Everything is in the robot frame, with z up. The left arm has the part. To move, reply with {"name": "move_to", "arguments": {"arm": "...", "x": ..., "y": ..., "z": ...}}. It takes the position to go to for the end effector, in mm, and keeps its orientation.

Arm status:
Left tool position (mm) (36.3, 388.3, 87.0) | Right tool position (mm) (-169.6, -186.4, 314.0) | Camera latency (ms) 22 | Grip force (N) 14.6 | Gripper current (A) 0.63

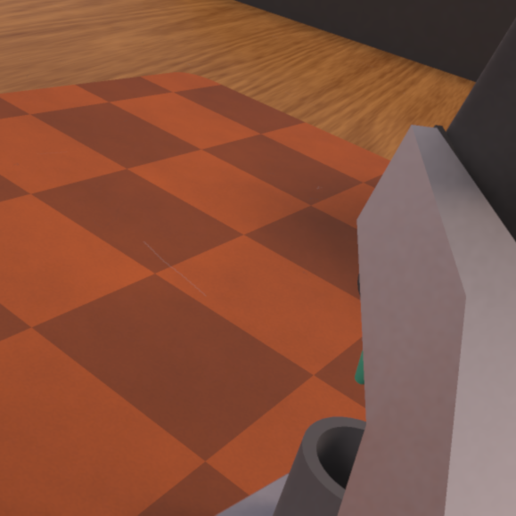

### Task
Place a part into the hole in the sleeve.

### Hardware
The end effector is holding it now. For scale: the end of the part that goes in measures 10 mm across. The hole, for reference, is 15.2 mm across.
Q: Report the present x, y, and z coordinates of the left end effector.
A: (36.3, 388.3, 87.0)

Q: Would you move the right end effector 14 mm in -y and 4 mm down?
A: {"name": "move_to", "arguments": {"arm": "right", "x": -169.6, "y": -200.4, "z": 310.0}}

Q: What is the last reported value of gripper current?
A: 0.63 A
